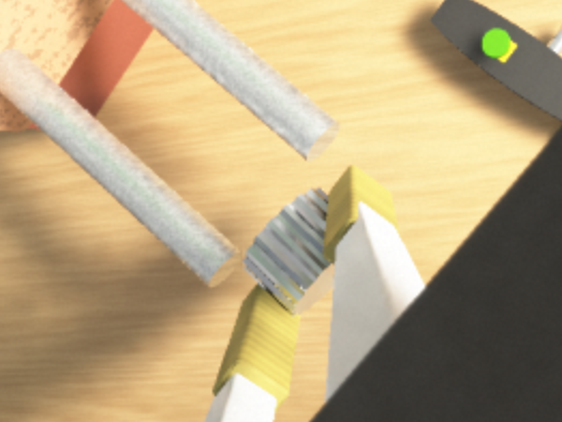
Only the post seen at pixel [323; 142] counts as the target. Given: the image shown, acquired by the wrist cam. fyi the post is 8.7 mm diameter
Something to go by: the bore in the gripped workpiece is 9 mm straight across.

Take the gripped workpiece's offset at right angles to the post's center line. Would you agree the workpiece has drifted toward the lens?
No
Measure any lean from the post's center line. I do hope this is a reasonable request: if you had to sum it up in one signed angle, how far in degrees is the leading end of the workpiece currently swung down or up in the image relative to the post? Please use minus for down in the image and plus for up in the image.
+2.2°
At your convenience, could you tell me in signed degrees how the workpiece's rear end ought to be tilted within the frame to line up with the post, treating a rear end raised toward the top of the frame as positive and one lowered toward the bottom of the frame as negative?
+2.2°
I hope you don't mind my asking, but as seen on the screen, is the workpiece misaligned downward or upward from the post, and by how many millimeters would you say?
Downward, 17 mm
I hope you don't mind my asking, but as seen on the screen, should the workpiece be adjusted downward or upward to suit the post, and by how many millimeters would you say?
Upward, 17 mm
